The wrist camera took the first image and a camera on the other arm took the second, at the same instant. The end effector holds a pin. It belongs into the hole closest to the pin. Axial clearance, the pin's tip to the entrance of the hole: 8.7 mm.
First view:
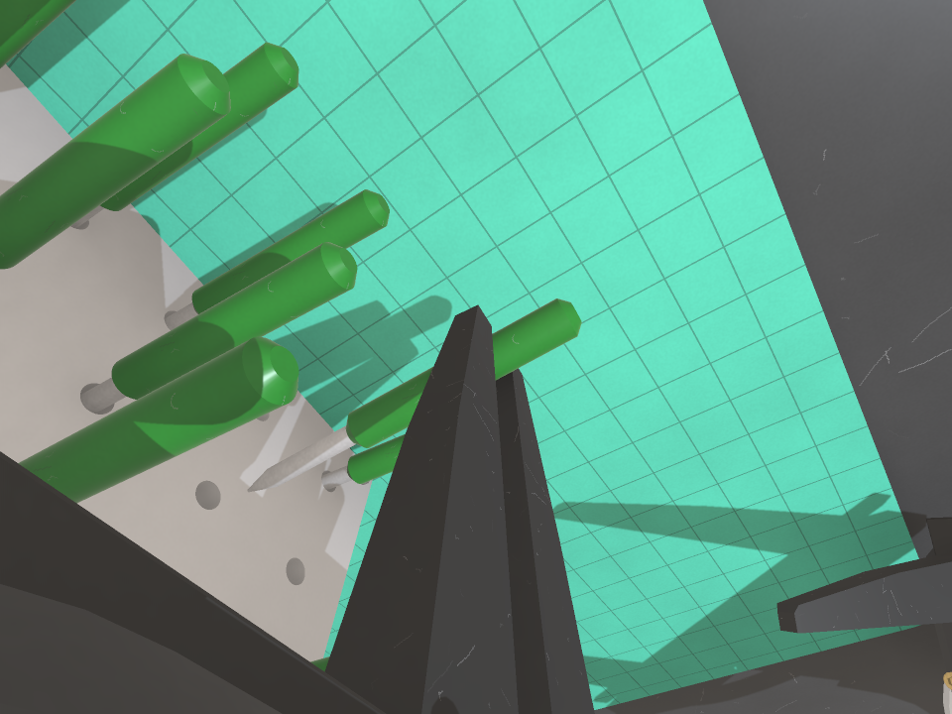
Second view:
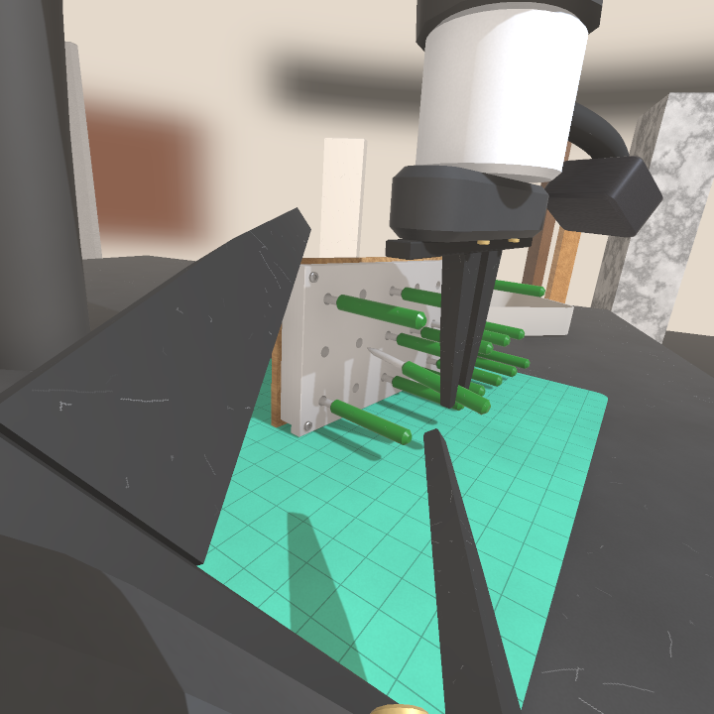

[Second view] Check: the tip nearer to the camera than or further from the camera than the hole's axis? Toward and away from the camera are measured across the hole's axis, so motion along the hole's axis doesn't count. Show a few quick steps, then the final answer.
The second view: tip at (366, 347), hole at (359, 343)
The first view: tip at (248, 490), hole at (208, 495)
Let g be the gap along the axis, d the offset away from the second view's camera, and s the offset downward in the second view
s ≈ 1.4 mm
In the second view it looks 5.2 mm out along the axis: 0.8 g + 0.6 d = 5.2
In the first view it looks 2.6 mm across the axis (down is positive): -0.98 d - 0.18 s = 2.6
Solving: g = 8.7 mm, d = -2.9 mm
Answer: nearer
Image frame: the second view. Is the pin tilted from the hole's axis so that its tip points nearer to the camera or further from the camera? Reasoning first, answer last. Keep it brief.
If it were straight, the pin would be seen about 54° from end-on
It's seen about 58° from end-on
Its tail end leans 58 - 54 = 4° further from the camera, so its tip points nearer to the camera
Answer: nearer
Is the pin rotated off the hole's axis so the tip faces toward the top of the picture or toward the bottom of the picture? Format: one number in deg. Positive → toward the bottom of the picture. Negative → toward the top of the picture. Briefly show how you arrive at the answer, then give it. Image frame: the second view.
Tip at (366, 347)
50 mm back along its center line: (437, 383)
If it were straight, that would be at (440, 370)
The difference has a component of 13.3 px toward the bottom of the picture
At about 1.88 px/mm, that's 13.3 / 1.88 = 7.1 mm
Its tail end leans asin(7.1 / 50) = 8° that way, so its tip points toward the top of the picture
Answer: -8
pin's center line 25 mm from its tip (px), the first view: (342, 439)
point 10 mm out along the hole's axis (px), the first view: (242, 480)
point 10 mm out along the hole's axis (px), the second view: (372, 346)
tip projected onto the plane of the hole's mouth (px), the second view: (355, 344)
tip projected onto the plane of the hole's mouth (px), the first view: (219, 503)
